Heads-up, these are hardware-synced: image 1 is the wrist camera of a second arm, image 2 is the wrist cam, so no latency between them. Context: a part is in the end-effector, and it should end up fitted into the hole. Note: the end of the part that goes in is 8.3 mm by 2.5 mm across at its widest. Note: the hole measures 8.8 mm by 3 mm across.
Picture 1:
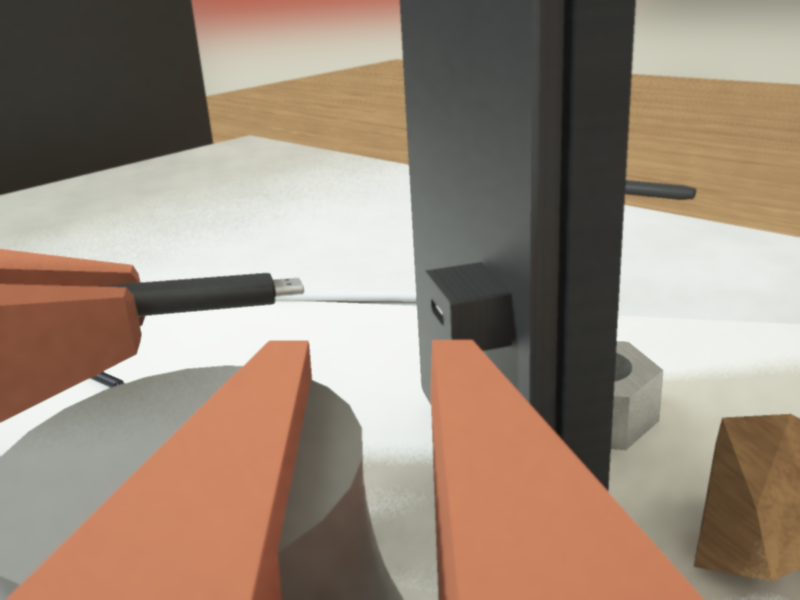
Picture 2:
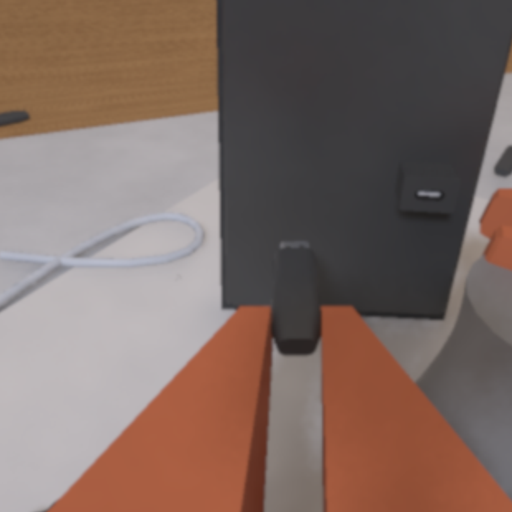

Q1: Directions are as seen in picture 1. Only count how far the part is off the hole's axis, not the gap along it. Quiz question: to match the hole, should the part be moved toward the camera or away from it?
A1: Toward it
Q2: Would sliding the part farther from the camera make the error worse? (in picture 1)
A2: Yes
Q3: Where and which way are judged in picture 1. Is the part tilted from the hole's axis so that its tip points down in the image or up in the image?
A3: down
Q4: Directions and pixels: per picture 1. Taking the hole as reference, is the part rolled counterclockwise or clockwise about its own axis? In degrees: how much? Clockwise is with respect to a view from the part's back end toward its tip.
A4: counterclockwise, 4°
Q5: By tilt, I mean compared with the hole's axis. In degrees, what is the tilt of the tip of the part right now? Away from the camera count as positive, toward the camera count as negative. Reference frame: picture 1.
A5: +3°
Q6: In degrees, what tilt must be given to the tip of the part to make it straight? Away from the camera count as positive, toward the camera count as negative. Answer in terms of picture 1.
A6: -3°
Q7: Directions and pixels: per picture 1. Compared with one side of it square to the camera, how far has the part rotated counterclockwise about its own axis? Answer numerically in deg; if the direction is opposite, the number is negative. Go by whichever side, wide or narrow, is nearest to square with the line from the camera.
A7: -18
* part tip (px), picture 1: (301, 285)
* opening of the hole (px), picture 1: (437, 312)
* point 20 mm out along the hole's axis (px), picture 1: (337, 328)
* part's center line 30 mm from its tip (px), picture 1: (173, 296)
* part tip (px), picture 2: (294, 245)
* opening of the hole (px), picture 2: (429, 195)
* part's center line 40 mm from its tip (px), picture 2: (296, 325)
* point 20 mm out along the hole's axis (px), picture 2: (441, 227)
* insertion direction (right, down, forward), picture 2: [-0.01, -0.55, 0.83]
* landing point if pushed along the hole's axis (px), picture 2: (295, 208)
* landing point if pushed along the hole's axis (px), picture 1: (389, 272)
